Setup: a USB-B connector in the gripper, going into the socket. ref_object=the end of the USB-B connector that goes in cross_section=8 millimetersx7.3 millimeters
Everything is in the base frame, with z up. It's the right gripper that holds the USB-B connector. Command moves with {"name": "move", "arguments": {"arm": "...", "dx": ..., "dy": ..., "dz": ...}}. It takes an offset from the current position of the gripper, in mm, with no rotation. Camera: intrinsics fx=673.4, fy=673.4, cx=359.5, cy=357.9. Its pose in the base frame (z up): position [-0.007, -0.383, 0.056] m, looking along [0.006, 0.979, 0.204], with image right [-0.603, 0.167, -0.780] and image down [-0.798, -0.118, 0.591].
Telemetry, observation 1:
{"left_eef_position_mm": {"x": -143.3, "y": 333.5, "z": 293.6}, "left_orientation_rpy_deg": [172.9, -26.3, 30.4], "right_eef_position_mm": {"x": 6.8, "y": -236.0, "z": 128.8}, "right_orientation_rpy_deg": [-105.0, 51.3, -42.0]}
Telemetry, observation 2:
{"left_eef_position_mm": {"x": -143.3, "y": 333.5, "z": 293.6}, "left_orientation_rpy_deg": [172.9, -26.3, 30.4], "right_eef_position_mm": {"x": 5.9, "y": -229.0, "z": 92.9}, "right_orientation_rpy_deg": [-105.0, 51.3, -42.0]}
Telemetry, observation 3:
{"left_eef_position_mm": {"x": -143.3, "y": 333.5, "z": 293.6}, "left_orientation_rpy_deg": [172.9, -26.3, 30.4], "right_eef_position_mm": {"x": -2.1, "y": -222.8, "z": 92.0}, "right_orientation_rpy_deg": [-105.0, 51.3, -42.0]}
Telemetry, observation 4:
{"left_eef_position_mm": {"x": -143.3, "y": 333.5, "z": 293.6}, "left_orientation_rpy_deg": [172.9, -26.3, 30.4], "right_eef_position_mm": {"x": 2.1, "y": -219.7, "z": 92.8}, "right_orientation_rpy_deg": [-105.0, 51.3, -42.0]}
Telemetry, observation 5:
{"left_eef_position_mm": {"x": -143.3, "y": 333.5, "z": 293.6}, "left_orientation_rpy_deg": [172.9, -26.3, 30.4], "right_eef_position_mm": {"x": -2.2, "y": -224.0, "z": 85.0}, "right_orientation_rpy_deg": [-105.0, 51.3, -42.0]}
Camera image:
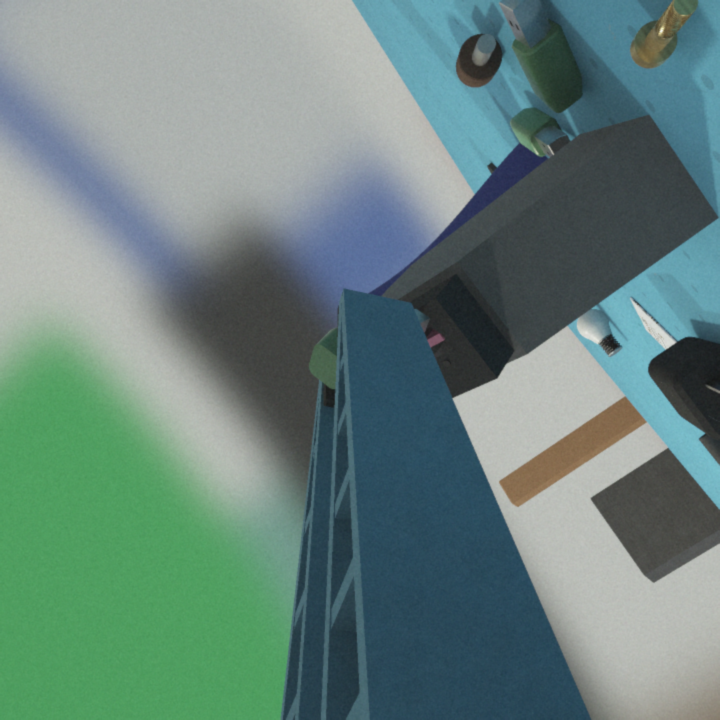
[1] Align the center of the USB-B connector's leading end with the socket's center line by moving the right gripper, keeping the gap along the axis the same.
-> {"name": "move", "arguments": {"arm": "right", "dx": -7.1, "dy": 2.0, "dz": 1.1}}
